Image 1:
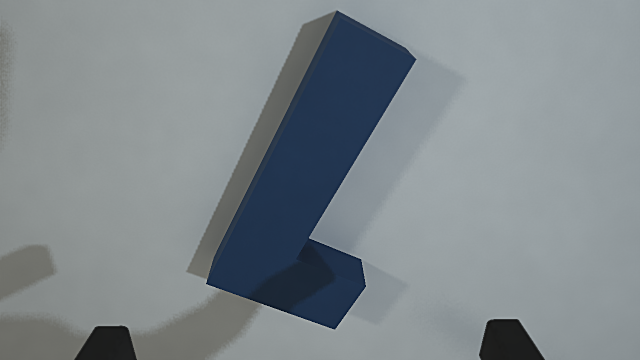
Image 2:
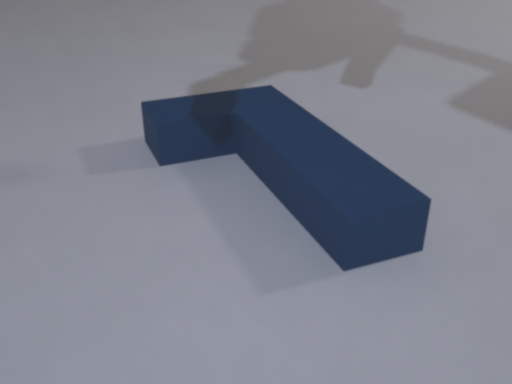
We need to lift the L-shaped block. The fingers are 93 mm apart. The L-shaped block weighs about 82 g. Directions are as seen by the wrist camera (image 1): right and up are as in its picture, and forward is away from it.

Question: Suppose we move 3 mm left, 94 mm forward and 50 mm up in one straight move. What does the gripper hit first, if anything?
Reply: The table
